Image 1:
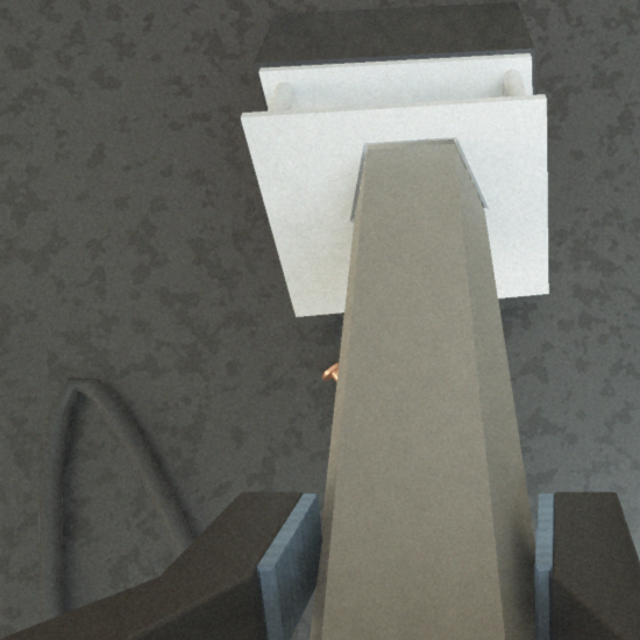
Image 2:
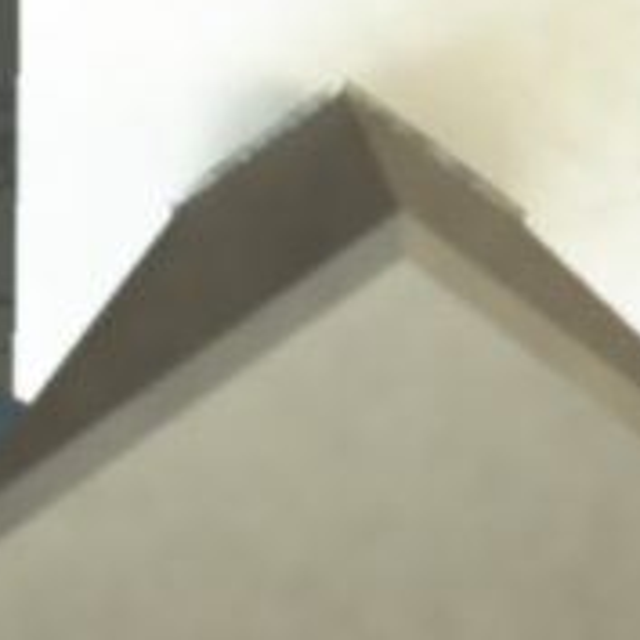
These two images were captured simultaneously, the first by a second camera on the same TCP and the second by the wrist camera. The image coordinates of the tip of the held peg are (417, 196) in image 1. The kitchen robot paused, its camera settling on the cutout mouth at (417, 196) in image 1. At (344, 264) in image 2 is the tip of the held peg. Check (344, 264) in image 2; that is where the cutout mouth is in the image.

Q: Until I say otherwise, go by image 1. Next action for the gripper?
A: It's lined up and straight, so push it straight in.
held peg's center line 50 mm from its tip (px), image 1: (419, 312)
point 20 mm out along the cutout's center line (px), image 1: (418, 236)
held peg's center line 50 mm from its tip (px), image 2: (354, 340)
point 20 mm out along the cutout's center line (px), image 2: (346, 289)
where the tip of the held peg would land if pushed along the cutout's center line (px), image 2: (344, 264)
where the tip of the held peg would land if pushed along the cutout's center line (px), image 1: (417, 195)
